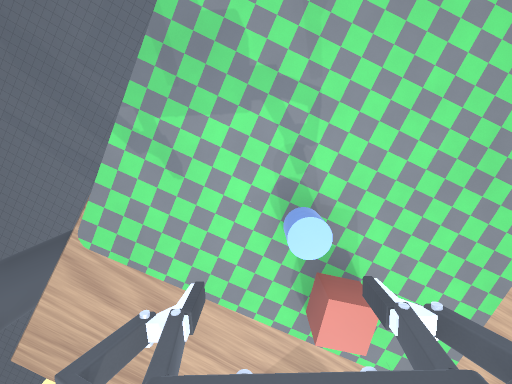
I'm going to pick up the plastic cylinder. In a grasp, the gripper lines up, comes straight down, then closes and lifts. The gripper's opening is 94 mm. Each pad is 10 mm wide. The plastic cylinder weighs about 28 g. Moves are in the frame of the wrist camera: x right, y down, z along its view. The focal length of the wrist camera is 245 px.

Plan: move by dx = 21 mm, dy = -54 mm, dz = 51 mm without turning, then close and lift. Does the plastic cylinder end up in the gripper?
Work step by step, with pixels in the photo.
Open fingertips: (243, 199) and (360, 194)
Their height above the table: 20 mm
Way in: clear.
Between the pads: nothing. They close 8 mm to the side of it.
Answer: No.
